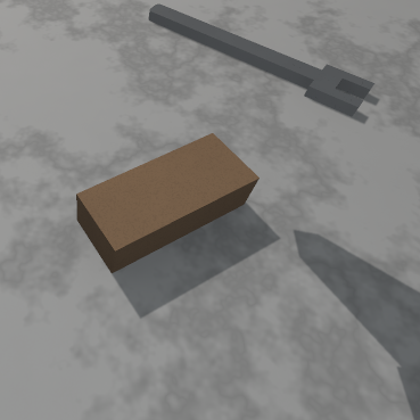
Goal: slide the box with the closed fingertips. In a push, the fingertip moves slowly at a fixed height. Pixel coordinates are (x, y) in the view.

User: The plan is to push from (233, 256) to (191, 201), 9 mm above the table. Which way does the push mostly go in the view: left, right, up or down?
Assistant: up

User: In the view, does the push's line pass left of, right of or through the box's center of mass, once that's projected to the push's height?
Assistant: Right of it

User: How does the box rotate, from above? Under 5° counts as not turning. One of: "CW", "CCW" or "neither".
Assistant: CCW
